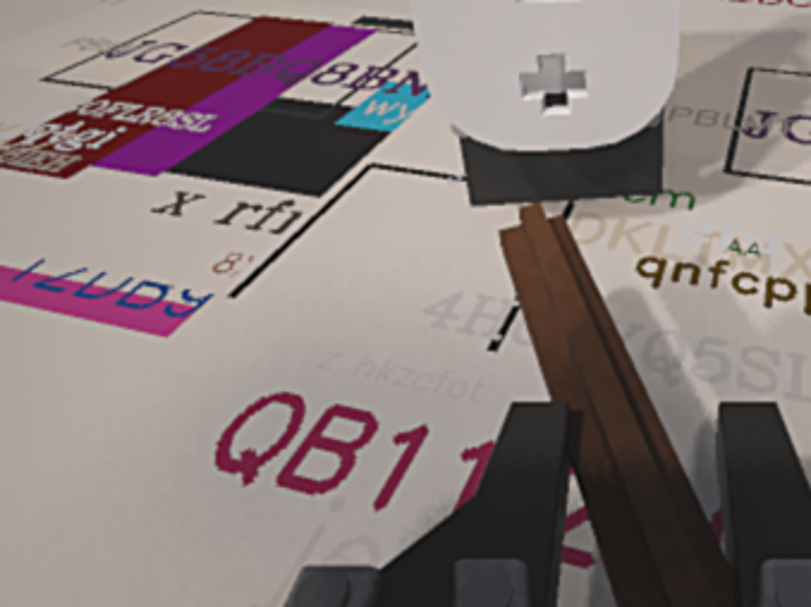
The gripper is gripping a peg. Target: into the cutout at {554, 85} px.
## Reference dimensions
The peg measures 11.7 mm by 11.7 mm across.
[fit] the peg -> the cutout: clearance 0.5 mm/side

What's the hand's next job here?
Tilt the peg's tail end 16 degrees left, pivoting on its tip. Shift the peg 0.31 cm right and 1.48 cm to the near side. Then push it straight in.
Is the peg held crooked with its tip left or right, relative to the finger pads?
left
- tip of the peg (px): (532, 230)
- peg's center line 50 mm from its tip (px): (633, 484)
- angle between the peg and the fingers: 22 degrees
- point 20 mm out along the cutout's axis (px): (553, 135)
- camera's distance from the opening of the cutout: 13.7 cm
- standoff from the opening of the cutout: 2.86 cm
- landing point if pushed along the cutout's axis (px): (537, 145)
